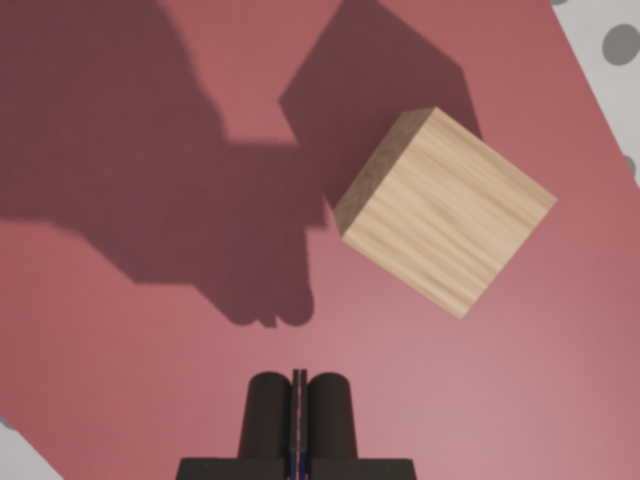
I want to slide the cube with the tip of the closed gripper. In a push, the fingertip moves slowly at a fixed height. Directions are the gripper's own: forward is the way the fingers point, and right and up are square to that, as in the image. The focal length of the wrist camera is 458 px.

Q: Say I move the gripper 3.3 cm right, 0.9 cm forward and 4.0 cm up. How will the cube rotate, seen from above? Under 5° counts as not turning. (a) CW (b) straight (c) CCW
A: c
